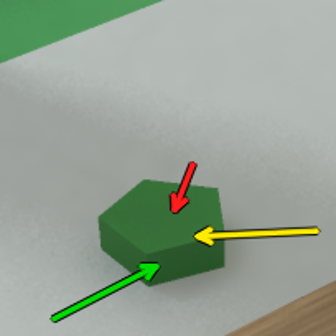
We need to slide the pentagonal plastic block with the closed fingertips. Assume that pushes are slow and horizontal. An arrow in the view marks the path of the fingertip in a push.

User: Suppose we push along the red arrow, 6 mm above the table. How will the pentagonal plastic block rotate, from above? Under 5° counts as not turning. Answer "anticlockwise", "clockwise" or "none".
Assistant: none
